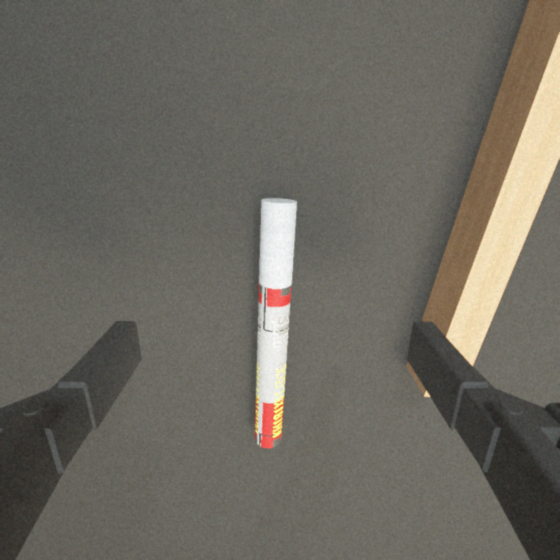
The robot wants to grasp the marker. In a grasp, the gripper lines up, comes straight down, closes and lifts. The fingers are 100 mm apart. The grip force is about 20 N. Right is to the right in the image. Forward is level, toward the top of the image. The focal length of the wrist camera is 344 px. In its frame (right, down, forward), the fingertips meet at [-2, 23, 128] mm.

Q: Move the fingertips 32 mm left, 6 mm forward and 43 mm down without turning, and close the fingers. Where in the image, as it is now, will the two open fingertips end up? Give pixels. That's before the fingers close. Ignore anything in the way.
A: [103, 282] and [311, 283]

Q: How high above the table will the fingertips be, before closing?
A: 13 mm

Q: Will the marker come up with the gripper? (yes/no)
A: no

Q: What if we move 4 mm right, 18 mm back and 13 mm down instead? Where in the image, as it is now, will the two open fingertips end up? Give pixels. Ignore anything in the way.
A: [167, 361] and [401, 361]

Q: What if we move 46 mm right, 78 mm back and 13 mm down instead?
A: [268, 466] and [472, 465]

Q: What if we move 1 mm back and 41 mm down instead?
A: [171, 298] and [378, 298]

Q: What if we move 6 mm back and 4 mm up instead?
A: [138, 359] and [410, 359]

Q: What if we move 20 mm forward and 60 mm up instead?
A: [2, 417] and [539, 416]

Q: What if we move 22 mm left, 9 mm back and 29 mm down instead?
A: [117, 324] and [335, 324]

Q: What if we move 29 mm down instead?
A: [163, 306] and [385, 307]
